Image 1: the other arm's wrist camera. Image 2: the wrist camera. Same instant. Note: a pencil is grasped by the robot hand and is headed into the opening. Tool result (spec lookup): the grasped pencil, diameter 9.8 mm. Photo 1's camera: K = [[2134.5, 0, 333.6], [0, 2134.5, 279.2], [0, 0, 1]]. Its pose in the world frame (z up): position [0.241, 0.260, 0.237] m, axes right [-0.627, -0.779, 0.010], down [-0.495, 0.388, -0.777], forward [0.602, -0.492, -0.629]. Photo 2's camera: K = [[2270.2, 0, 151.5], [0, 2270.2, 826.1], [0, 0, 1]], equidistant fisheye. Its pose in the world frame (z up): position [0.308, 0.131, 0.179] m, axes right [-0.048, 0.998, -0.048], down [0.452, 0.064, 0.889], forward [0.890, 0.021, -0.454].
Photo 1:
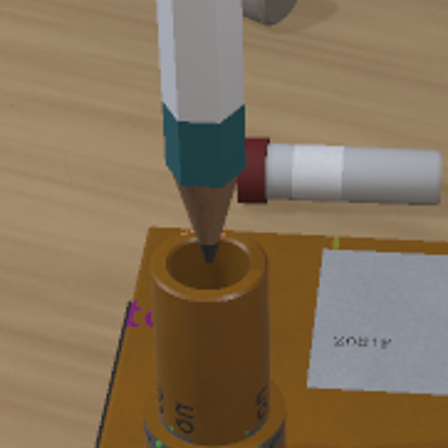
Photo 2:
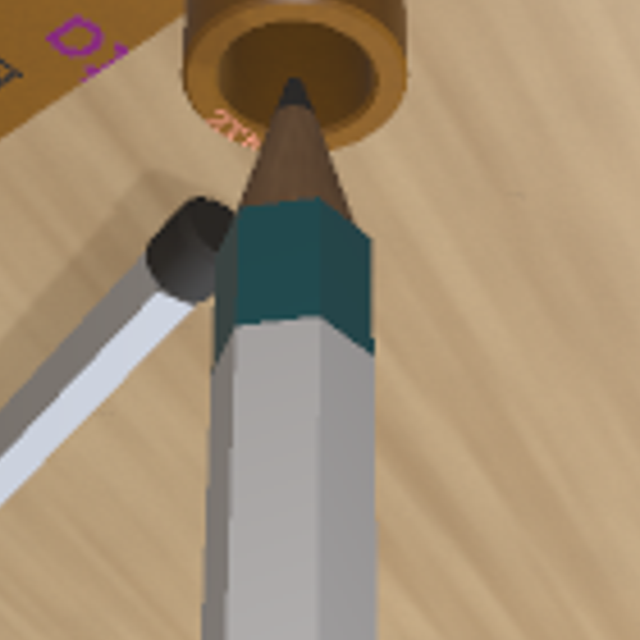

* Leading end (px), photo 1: (209, 261)
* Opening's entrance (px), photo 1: (209, 262)
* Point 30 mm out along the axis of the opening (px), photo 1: (202, 60)
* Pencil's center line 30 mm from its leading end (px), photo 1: (201, 59)
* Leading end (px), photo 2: (294, 82)
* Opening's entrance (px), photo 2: (294, 81)
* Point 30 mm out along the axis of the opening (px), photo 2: (289, 443)
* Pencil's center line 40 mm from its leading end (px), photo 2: (288, 591)
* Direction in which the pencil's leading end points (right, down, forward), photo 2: [0.04, -0.89, 0.45]
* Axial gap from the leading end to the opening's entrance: 0.2 mm
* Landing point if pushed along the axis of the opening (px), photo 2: (294, 80)
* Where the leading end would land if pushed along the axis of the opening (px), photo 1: (209, 262)
